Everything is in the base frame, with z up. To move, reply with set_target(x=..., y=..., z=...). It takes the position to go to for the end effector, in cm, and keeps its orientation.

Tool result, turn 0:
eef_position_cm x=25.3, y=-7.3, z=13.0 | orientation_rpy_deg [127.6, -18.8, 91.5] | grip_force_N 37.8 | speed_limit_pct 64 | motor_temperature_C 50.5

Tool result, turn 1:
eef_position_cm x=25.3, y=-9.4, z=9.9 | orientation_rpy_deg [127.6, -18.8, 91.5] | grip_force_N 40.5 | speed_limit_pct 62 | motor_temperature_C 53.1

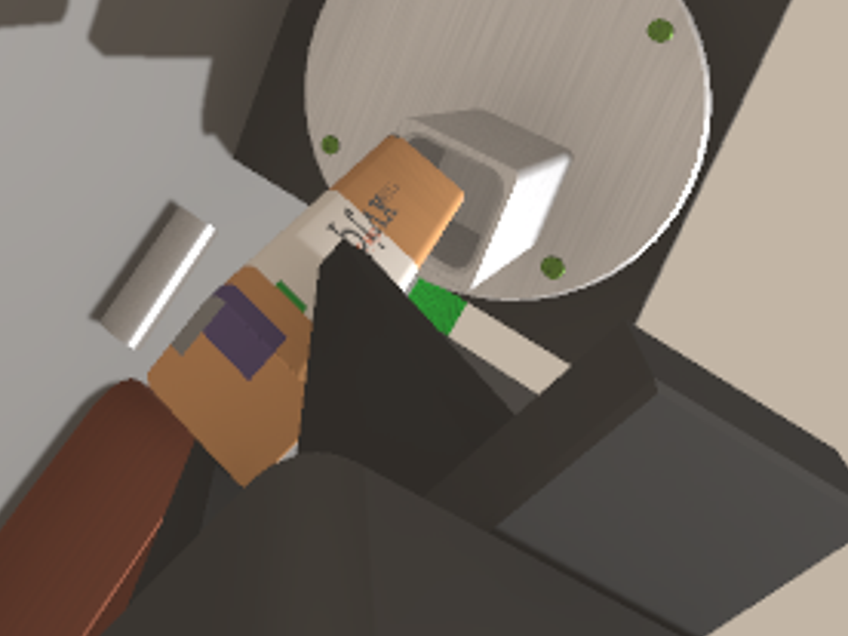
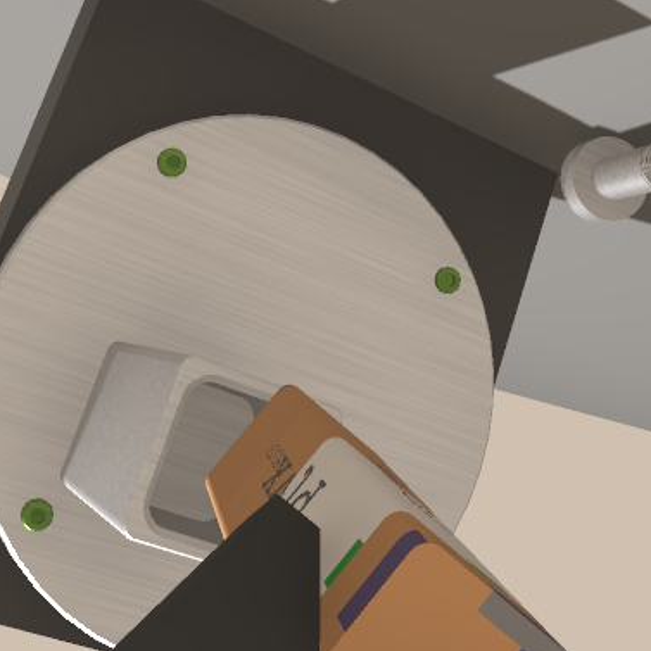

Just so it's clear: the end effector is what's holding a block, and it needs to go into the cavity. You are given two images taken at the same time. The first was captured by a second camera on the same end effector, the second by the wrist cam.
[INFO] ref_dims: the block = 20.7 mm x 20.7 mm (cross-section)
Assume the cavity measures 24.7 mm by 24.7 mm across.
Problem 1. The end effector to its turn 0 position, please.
set_target(x=25.3, y=-7.3, z=13.0)
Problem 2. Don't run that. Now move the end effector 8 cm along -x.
set_target(x=17.3, y=-9.4, z=9.9)
